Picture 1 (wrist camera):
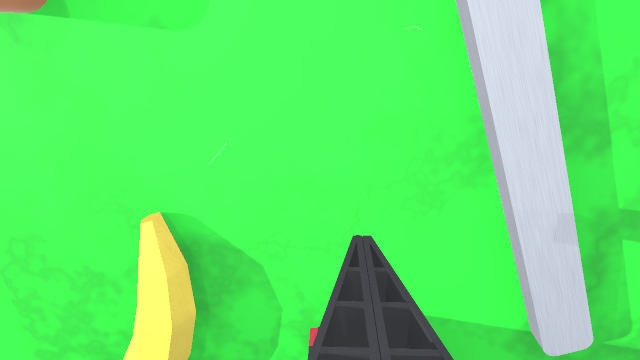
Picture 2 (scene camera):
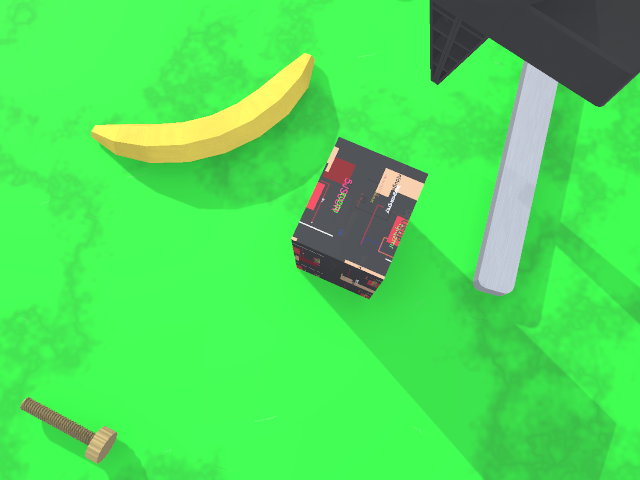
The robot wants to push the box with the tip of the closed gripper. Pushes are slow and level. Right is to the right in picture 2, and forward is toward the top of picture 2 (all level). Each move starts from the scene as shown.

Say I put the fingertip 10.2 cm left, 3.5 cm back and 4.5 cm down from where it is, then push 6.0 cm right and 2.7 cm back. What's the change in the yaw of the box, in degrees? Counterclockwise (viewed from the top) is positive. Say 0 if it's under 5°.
-44

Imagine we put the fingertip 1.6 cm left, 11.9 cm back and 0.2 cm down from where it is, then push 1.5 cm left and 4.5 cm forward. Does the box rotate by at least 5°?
Yes.

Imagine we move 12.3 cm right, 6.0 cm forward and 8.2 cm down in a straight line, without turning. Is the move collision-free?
No
